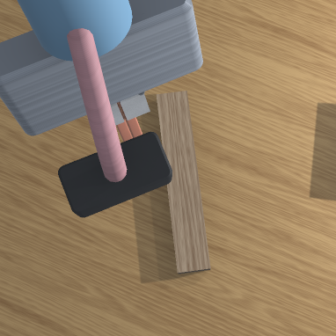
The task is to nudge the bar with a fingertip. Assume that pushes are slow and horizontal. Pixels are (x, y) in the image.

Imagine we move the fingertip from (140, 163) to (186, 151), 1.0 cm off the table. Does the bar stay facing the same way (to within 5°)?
No.
